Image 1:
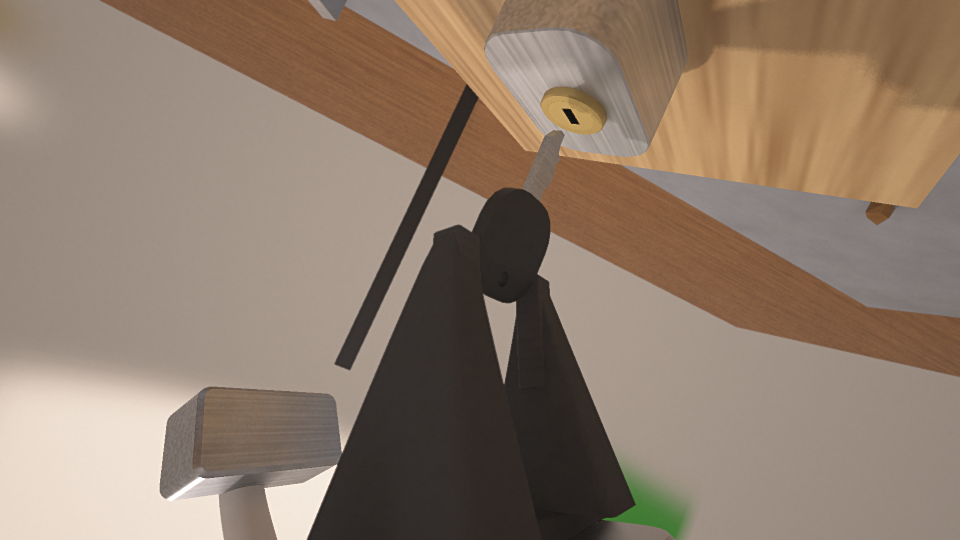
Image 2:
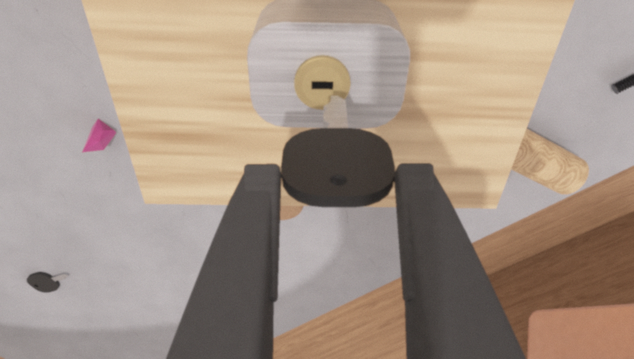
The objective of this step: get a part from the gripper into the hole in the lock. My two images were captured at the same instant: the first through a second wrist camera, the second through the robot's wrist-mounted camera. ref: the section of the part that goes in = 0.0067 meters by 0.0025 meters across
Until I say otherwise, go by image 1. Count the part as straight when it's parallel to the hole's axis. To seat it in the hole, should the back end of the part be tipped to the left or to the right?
left
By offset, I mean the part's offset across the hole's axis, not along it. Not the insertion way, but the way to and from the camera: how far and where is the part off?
3.6 mm too close to the camera
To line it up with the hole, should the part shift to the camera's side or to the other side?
the other side
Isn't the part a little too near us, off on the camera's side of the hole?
Yes
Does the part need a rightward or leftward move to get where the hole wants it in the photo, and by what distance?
Rightward, 1.1 mm
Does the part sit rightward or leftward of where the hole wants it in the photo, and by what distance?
Leftward, 1.1 mm
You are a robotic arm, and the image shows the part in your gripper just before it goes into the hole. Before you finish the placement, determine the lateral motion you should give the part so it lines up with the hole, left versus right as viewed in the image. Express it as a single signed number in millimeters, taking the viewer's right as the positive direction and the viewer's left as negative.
+1.1 mm
